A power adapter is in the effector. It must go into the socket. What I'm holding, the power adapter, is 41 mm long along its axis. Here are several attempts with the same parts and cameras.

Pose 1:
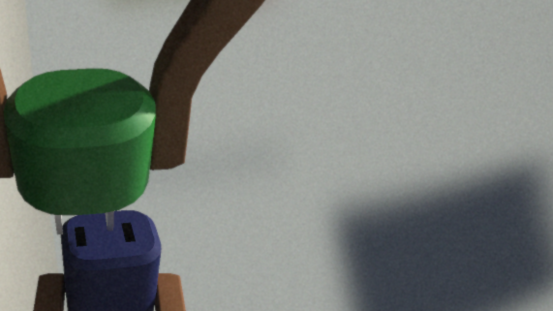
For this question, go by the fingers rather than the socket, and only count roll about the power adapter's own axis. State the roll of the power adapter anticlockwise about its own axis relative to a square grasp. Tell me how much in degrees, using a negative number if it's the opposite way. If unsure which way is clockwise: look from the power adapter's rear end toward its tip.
0

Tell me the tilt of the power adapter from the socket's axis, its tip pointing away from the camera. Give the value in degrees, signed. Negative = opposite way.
10

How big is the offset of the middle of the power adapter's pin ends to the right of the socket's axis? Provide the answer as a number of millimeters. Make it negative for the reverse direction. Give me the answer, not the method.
-5.2

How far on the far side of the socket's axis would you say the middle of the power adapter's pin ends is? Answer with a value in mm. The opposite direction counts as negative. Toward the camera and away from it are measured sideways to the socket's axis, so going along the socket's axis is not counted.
-0.7

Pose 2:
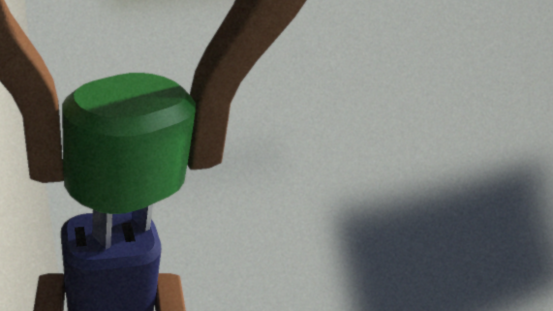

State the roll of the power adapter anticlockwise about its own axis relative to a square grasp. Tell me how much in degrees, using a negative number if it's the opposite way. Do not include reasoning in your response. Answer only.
26

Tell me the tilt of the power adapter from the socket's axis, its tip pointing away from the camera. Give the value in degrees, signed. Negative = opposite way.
0

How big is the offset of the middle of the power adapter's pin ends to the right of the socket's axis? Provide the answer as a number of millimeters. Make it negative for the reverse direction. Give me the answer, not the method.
4.4

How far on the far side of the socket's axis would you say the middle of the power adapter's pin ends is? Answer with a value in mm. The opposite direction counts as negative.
0.2
